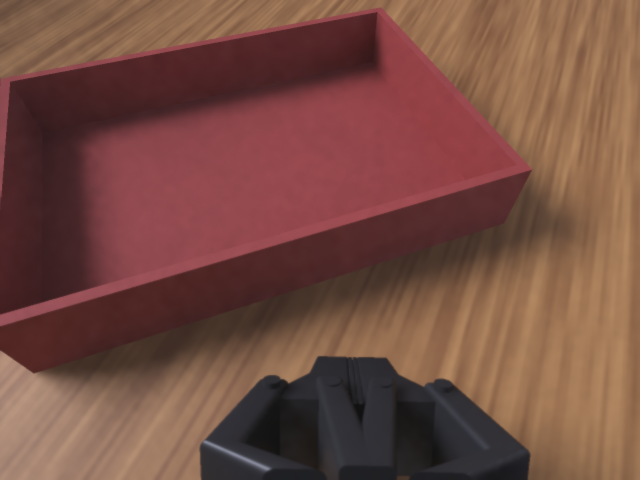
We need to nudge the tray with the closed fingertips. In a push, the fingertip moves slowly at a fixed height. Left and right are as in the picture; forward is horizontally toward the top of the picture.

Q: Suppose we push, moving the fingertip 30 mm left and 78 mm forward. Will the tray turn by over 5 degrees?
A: No

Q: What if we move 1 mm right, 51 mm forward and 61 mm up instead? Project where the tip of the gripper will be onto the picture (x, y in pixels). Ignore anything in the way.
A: (359, 114)
